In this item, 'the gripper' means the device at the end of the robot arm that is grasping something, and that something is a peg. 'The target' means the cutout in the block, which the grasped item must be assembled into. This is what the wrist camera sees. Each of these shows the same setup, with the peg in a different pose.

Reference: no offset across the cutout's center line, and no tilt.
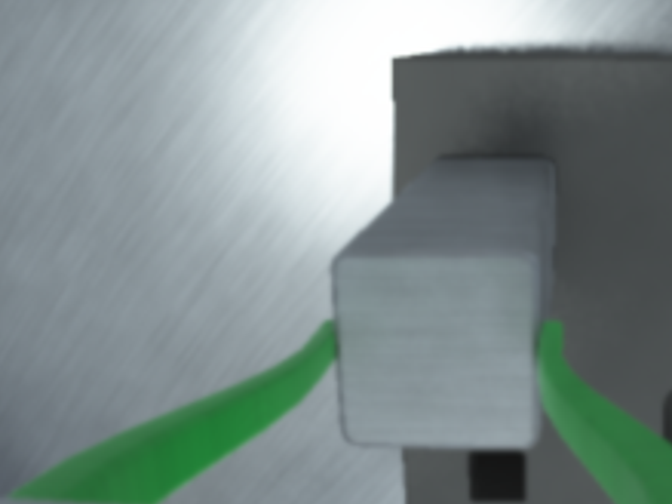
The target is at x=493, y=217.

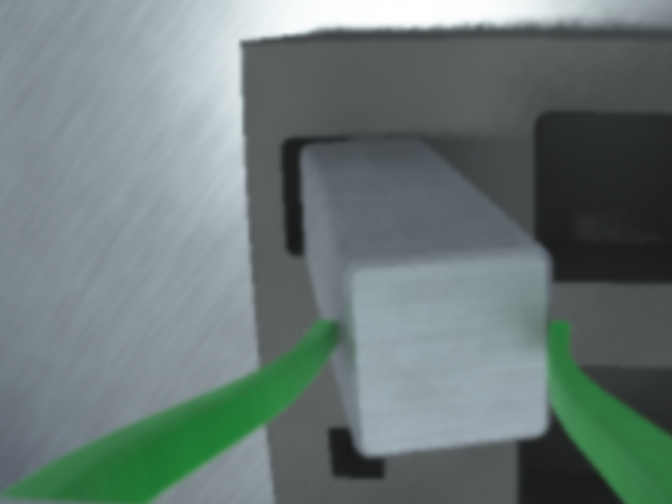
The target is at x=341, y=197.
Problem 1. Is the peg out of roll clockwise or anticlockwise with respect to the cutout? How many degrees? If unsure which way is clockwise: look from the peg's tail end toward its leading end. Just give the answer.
0°
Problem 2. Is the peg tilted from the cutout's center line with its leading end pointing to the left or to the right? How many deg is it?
left, 19°
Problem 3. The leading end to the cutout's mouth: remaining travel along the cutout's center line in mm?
Can't tell exactly at this size: about 0 to 23 mm. A closer look would help.

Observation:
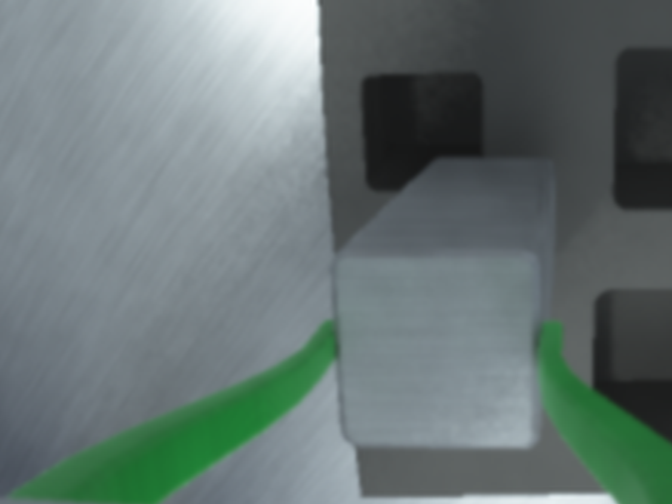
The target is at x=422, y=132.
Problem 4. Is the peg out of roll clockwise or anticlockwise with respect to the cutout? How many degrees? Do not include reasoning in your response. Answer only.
clockwise, 1°
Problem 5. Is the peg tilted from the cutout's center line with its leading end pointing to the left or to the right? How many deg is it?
right, 5°
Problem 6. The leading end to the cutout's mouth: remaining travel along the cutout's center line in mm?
Can't tell exactly at this size: about 1 to 30 mm. A closer look would help.

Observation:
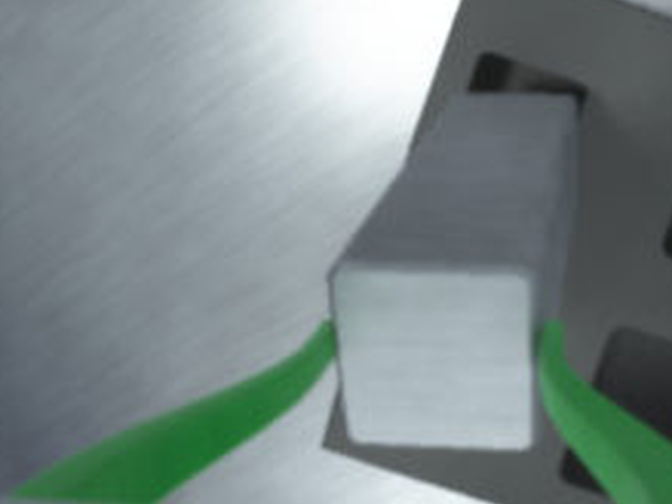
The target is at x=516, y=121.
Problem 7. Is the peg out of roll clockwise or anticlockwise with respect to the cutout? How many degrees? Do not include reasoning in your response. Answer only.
anticlockwise, 19°
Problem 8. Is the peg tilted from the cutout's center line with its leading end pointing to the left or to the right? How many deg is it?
right, 3°
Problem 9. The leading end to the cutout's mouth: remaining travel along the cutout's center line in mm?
Can't tell exactly from nearly end-on: about 16 to 47 mm. A side view would settle it.

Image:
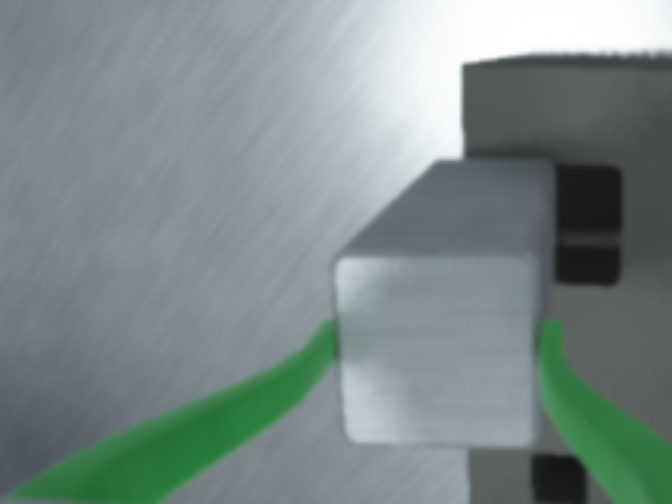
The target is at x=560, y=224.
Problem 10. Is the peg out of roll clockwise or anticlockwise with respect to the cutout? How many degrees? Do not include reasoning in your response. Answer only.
0°
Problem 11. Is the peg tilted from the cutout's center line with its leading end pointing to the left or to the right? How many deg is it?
left, 8°
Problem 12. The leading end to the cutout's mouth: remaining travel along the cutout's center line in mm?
Can't tell exactly from nearly end-on: about 0 to 21 mm. A side view would settle it.

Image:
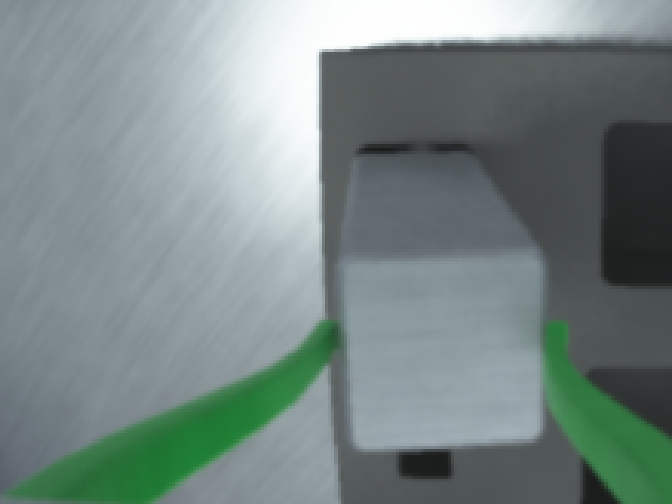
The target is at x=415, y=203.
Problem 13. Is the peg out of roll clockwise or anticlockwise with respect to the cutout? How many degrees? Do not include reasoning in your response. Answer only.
0°
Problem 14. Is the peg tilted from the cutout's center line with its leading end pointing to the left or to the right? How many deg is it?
left, 11°
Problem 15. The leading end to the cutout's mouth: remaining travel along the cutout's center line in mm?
Can't tell exactly from nearly end-on: about 1 to 31 mm. A side view would settle it.

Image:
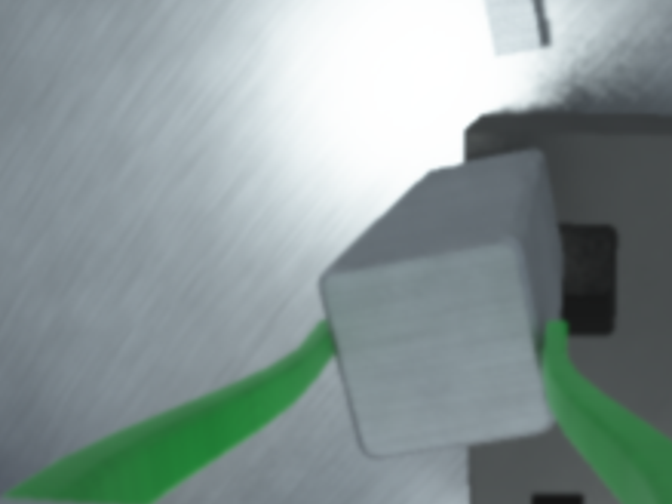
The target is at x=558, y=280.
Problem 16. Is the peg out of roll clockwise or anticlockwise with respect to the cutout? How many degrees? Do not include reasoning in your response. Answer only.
anticlockwise, 11°
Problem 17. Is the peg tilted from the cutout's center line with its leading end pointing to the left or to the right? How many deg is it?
0°
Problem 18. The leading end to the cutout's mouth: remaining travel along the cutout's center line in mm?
Can't tell exactly from nearly end-on: about 4 to 35 mm. A side view would settle it.

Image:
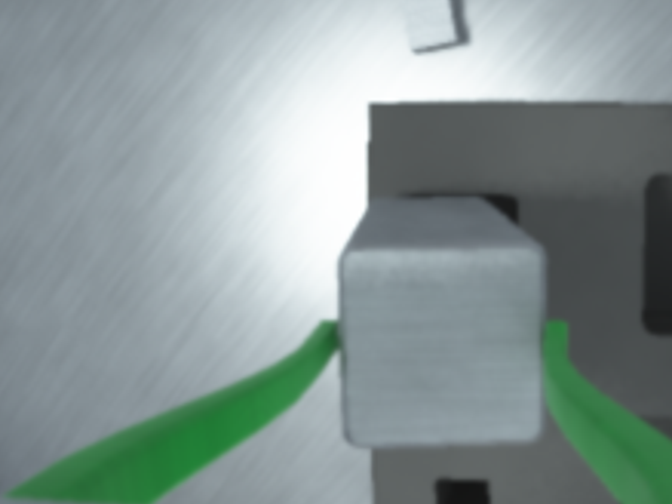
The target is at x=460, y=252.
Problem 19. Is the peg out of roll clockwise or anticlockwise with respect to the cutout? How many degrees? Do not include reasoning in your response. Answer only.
0°
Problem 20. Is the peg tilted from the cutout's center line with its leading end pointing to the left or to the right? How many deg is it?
left, 9°
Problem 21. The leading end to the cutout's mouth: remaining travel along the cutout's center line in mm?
Can't tell exactly from nearly end-on: about 5 to 36 mm. A side view would settle it.
